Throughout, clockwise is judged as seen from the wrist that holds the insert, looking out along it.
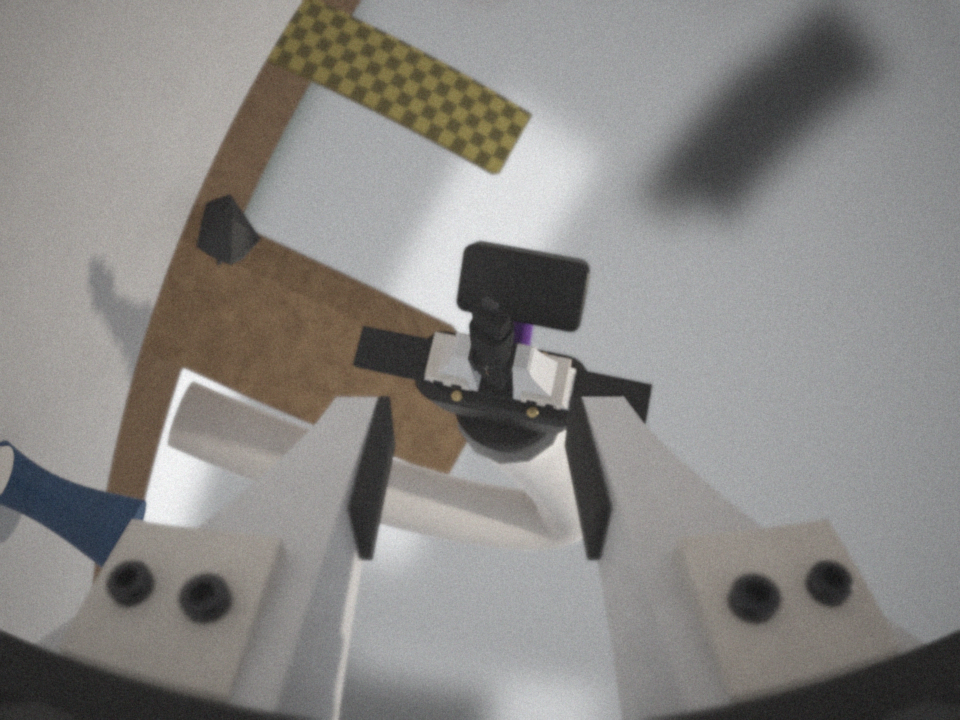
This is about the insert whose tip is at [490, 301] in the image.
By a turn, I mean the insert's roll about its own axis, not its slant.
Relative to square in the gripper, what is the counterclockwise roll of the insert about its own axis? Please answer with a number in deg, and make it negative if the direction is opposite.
24

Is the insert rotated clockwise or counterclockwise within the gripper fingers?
Counterclockwise
